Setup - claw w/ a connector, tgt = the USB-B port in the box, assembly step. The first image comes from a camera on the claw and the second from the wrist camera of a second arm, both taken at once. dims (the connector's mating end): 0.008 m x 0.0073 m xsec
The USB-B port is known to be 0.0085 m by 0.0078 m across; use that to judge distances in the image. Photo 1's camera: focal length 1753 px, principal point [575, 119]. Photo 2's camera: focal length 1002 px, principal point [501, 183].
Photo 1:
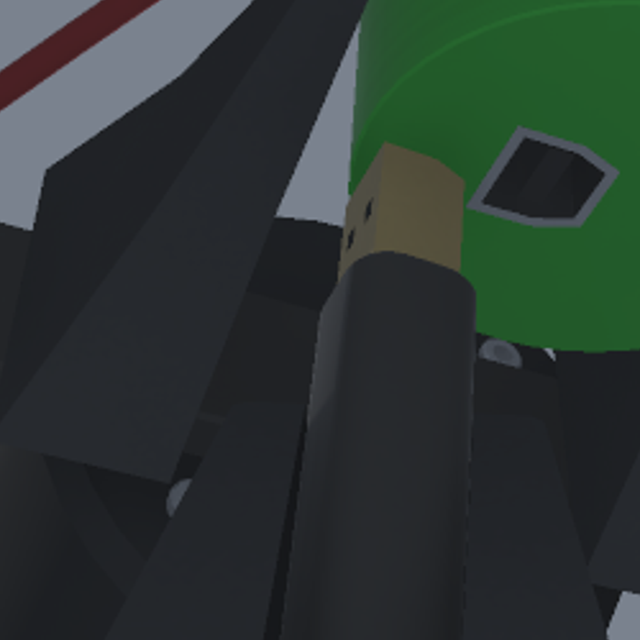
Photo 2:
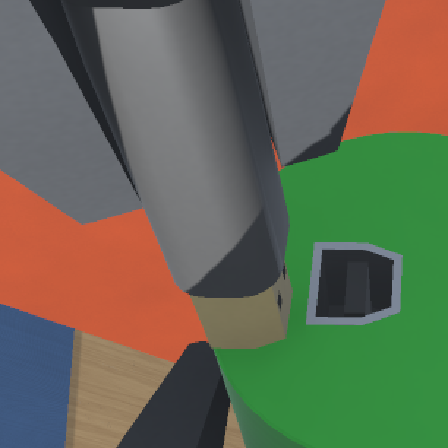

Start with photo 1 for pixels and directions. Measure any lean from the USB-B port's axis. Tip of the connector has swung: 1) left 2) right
2
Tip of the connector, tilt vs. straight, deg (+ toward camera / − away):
-1.5°
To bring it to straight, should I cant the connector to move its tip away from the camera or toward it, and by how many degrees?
Tip toward the camera, 1.5°
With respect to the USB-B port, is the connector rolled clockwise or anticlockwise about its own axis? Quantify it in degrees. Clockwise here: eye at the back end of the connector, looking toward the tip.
Clockwise, 1.0°
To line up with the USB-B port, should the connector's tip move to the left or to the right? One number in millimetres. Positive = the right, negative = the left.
11
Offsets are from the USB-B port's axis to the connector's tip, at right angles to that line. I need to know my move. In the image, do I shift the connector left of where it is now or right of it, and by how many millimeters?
Right of it, 11 mm
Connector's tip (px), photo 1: [408, 185]
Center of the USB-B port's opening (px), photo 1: [546, 183]
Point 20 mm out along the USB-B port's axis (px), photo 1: [553, 389]
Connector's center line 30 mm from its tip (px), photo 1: [381, 508]
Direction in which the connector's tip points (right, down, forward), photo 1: [-0.01, -0.70, 0.72]
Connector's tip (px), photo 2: [254, 315]
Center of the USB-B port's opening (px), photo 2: [355, 282]
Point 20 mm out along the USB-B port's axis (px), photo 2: [345, 166]
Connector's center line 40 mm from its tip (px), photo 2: [163, 27]
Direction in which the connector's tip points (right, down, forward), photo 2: [-0.03, 0.62, 0.78]
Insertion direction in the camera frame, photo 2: [-0.07, 0.61, 0.79]
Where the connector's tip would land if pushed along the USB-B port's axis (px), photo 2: [254, 316]
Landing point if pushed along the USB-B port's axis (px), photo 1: [408, 182]
